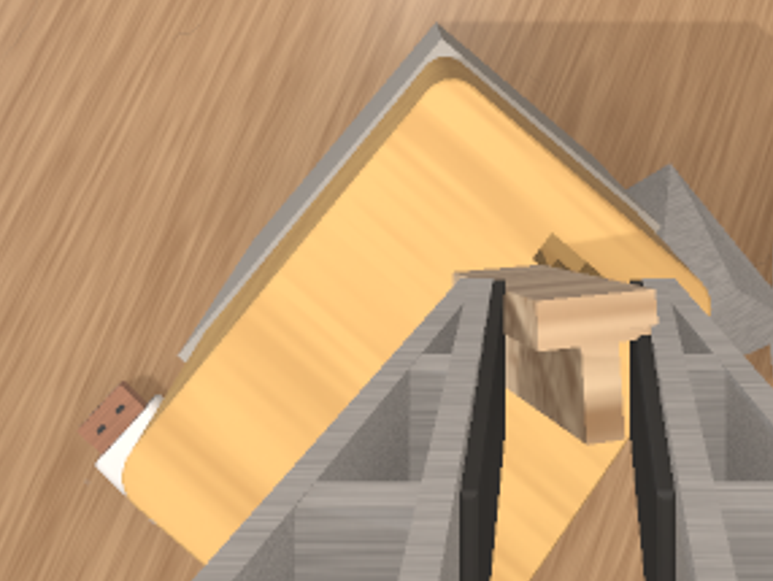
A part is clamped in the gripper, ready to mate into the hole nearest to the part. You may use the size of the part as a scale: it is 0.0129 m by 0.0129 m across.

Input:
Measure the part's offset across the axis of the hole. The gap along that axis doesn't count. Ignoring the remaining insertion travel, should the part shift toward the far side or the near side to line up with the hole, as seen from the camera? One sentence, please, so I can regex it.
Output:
It should shift toward the far side.
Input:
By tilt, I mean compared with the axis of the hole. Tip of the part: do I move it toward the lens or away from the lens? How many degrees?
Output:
Toward the lens, 8°
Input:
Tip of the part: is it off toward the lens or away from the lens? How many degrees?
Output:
Away from the lens, 8°
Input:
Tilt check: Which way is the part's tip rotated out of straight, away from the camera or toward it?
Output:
The tip is rotated 8° away from the camera.
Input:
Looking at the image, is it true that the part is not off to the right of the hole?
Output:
Yes
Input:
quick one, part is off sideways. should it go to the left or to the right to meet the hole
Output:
to the right
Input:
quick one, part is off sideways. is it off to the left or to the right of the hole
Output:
to the left
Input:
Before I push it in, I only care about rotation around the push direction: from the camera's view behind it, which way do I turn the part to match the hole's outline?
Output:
Clockwise
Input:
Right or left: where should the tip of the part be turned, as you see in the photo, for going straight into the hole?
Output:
right
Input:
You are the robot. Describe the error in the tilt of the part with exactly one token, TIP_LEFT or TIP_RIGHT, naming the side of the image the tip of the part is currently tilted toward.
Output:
TIP_LEFT
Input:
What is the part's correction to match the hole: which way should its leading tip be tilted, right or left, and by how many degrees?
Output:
Right, 13 degrees
